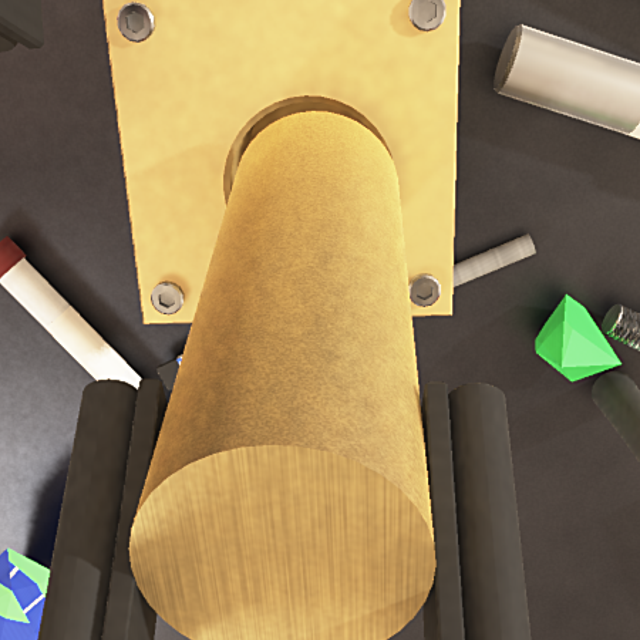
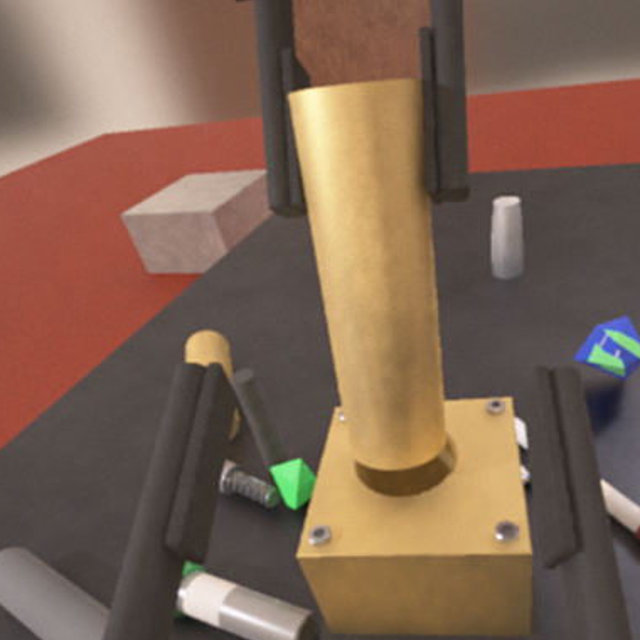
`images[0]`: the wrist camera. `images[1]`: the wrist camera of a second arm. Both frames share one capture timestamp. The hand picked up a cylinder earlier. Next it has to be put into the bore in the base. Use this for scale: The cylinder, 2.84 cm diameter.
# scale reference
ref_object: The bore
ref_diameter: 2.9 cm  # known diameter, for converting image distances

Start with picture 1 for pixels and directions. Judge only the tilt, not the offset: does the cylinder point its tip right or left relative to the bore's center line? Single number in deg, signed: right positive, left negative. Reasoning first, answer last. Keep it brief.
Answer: Tip at [316, 194]
50 mm back along its center line: [303, 343]
If it were straight, that would be at [308, 270]
The difference has a component of 6.7 px left
At about 7.94 px/mm, that's 6.7 / 7.94 = 0.8 mm
Its back end leans asin(0.8 / 50) = 1° that way, so its tip points right
So: 1
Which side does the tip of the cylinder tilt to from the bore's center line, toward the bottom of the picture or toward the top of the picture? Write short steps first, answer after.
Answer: Tip at [316, 194]
50 mm back along its center line: [303, 343]
If it were straight, that would be at [308, 270]
The difference has a component of 75.1 px toward the bottom of the picture
At about 7.64 px/mm, that's 75.1 / 7.64 = 9.8 mm
Its back end leans asin(9.8 / 50) = 11° that way, so its tip points toward the top of the picture
So: up
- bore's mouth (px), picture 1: [309, 187]
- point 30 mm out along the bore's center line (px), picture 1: [304, 223]
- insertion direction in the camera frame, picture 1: [0.01, -0.42, 0.91]
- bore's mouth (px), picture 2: [405, 456]
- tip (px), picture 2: [397, 440]
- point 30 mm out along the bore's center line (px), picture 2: [390, 377]
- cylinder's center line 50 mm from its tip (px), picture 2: [377, 271]
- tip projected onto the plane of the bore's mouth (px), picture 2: [400, 456]
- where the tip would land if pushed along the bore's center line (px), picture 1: [317, 186]
